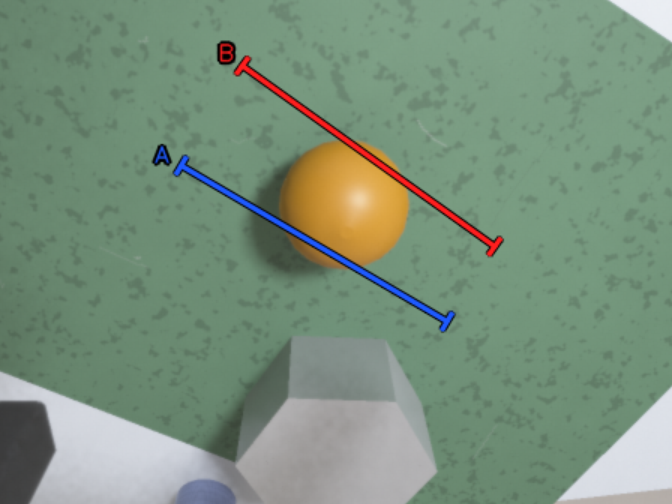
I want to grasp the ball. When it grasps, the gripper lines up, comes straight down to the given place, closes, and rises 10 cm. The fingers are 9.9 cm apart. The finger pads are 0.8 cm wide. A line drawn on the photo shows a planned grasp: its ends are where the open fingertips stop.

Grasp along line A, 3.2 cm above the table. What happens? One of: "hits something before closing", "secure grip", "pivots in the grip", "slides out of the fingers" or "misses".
slides out of the fingers
